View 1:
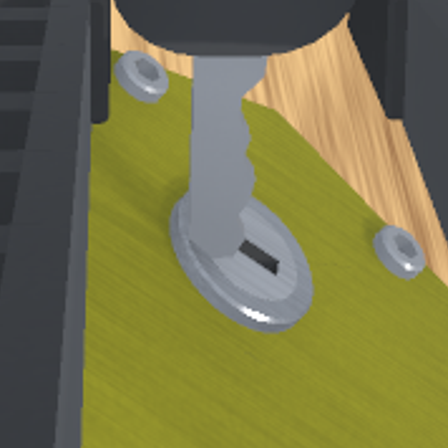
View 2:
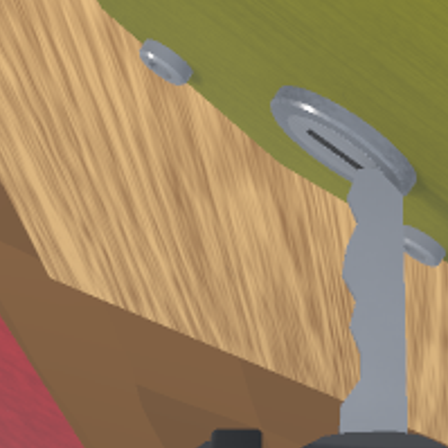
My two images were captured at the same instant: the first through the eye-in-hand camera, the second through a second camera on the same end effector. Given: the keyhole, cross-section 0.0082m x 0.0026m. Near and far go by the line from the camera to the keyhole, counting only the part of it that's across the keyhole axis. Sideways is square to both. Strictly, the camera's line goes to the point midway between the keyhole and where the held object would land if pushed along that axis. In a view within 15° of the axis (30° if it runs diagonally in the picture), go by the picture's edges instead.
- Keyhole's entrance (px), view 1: x=248, y=249
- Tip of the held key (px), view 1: x=222, y=250
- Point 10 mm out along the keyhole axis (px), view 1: x=302, y=195
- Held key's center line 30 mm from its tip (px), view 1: x=231, y=41
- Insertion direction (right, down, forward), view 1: [-0.56, 0.70, 0.45]
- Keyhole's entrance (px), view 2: x=337, y=151
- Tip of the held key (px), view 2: x=367, y=171
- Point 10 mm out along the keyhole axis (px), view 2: x=289, y=223
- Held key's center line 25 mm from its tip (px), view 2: x=371, y=394
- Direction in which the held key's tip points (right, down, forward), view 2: [-0.01, -0.99, 0.12]
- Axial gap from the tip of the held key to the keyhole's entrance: 1 mm
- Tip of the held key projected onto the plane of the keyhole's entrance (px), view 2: x=371, y=165
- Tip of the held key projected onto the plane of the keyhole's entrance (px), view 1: x=218, y=254
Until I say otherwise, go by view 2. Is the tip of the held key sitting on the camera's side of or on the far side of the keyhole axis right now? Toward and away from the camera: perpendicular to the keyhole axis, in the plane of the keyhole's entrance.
Camera's side
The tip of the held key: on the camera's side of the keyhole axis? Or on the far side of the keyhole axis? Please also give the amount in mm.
Camera's side, 3 mm
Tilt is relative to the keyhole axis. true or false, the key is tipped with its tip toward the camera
false
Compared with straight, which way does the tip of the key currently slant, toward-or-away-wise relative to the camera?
Away from the camera
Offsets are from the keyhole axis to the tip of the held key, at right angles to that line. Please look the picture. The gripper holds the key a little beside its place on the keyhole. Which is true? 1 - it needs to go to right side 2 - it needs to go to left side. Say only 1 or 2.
2
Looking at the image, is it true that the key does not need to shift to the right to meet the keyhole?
Yes
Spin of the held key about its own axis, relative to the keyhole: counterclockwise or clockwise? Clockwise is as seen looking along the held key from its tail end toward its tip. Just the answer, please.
Counterclockwise
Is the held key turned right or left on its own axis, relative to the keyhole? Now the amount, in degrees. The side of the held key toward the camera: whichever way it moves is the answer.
Left, 13.2 deg
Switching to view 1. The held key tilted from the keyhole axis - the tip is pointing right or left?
Right
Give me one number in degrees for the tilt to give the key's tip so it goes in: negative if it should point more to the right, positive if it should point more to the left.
+26.6°
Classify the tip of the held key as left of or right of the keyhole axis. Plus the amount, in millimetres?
Left, 2 mm
